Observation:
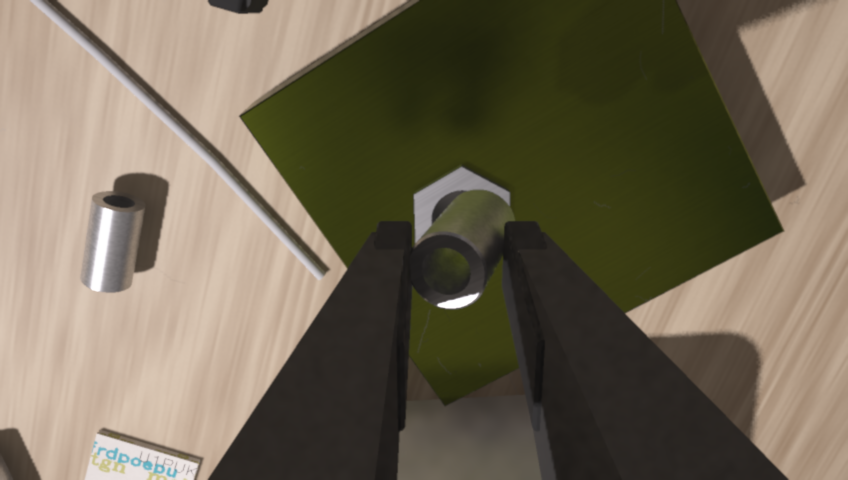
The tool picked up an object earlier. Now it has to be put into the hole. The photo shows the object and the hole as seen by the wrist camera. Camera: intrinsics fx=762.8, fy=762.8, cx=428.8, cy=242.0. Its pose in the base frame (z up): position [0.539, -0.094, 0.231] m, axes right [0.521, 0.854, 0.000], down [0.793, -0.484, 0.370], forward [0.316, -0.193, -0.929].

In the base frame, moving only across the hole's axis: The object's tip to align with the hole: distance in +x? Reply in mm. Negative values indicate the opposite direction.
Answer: 12.2

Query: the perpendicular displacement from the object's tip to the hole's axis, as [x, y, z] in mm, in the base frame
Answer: [12.2, -9.1, 0.0]

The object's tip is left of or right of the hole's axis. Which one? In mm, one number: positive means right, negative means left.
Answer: 3.7

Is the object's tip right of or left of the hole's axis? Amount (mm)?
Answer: Right, 3.7 mm

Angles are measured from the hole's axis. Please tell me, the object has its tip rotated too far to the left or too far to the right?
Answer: Too far to the right.

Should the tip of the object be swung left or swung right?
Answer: It should be swung left.

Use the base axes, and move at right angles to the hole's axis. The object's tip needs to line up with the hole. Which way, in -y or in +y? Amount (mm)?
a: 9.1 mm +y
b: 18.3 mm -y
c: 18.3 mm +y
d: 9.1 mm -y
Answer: d

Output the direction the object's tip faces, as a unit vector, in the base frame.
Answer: [0.16, 0.23, -0.96]

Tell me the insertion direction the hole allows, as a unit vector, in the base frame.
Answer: [0.00, 0.00, -1.00]

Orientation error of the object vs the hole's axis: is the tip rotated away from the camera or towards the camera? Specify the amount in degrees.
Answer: Away, 4 deg

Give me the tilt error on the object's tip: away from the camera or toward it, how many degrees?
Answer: Away from the camera, 4°

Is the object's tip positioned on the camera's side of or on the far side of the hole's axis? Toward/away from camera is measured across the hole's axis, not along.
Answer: Camera's side

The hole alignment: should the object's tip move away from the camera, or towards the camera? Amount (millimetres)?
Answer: Away, 14.8 mm
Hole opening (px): [462, 219]
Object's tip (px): [480, 223]
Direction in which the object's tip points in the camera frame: [0.28, -0.34, 0.90]
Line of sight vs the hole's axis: 20 deg
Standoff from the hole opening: 43.8 mm
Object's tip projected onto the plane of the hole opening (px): [468, 159]
